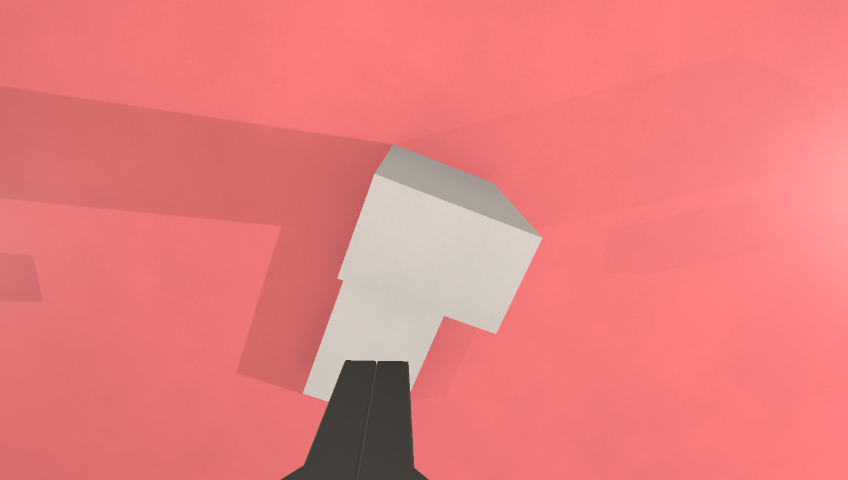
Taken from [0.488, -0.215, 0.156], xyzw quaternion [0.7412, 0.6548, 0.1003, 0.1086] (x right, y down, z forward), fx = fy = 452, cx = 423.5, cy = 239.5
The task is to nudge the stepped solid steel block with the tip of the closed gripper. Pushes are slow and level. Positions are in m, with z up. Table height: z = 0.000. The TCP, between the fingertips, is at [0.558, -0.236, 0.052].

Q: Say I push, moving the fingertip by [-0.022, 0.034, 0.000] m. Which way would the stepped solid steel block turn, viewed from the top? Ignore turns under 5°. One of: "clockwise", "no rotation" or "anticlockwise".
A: anticlockwise

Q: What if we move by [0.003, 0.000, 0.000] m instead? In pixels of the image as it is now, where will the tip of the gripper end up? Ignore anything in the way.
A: [378, 397]

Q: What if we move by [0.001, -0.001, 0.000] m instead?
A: [374, 389]

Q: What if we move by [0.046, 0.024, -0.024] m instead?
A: [473, 451]
